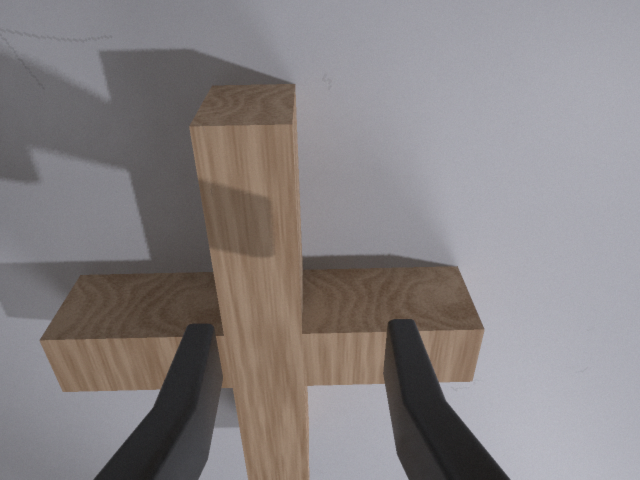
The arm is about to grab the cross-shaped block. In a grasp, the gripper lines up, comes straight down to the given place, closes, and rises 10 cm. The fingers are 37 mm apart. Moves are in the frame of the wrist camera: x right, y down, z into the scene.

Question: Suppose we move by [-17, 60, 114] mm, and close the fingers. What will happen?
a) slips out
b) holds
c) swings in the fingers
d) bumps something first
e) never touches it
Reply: b

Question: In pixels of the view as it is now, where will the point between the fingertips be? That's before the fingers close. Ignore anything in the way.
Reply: [274, 427]

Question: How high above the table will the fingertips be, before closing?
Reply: 9 mm

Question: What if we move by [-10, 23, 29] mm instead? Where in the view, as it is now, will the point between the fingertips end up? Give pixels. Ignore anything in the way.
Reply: [272, 409]

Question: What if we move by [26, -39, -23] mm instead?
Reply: [444, 158]
